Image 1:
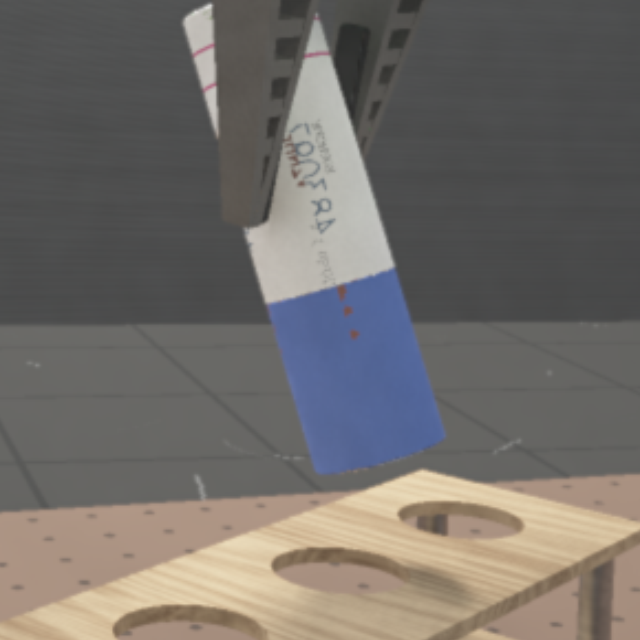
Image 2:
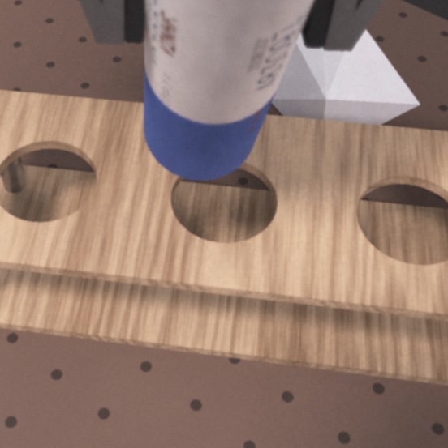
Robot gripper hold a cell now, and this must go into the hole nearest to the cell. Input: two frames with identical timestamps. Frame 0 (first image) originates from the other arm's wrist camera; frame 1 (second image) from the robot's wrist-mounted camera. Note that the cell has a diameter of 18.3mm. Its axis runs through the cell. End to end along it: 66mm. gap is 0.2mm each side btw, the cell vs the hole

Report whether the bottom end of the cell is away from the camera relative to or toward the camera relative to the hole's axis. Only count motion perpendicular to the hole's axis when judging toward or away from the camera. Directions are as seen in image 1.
Away
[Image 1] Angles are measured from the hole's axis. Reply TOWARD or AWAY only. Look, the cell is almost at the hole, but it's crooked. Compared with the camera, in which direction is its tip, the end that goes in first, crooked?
TOWARD
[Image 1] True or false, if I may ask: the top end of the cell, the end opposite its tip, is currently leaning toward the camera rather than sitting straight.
False
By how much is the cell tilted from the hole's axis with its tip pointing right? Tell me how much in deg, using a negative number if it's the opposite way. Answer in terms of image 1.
19
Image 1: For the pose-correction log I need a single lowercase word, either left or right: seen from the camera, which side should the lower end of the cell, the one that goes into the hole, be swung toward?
left
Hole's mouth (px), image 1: x=340, y=569
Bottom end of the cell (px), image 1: x=381, y=455
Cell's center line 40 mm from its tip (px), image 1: x=296, y=172
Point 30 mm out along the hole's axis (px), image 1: x=349, y=348
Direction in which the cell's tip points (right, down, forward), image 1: [0.27, 0.95, -0.13]
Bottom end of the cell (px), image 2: x=199, y=127
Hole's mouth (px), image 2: x=223, y=198
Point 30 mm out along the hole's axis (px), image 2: x=236, y=73
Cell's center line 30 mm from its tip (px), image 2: x=218, y=36
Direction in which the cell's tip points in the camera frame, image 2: [0.00, 0.26, 0.97]
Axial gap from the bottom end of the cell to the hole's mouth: 15.0 mm
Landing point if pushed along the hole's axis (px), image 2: x=196, y=184
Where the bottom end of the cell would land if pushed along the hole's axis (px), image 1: x=376, y=565
